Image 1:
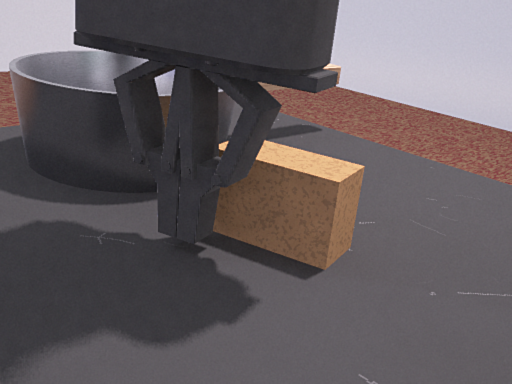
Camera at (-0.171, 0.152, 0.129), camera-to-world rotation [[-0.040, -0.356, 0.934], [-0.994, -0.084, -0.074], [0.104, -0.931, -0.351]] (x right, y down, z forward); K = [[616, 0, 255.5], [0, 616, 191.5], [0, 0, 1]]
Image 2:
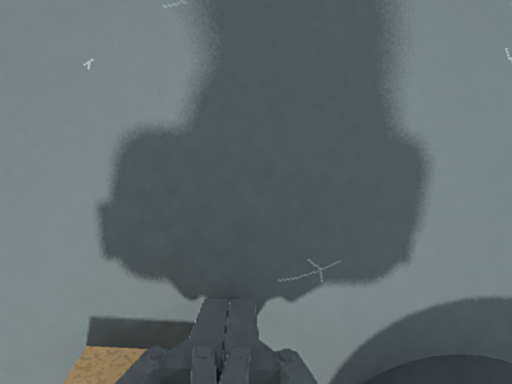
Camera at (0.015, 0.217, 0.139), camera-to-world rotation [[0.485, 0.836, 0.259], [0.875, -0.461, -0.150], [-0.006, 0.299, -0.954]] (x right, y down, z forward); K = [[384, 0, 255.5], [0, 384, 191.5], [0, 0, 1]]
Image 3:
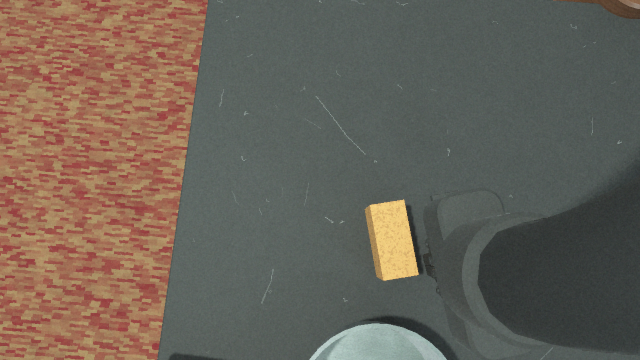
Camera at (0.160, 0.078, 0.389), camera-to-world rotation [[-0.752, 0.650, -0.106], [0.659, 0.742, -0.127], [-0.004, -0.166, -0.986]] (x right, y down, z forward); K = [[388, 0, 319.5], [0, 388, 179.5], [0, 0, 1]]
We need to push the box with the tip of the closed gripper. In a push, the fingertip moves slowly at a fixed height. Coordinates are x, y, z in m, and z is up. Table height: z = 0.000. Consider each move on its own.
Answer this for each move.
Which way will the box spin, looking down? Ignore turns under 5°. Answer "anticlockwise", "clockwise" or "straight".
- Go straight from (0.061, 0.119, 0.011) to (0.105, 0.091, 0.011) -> anticlockwise
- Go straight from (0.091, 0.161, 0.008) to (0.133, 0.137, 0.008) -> clockwise
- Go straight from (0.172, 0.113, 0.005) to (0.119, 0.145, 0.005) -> anticlockwise
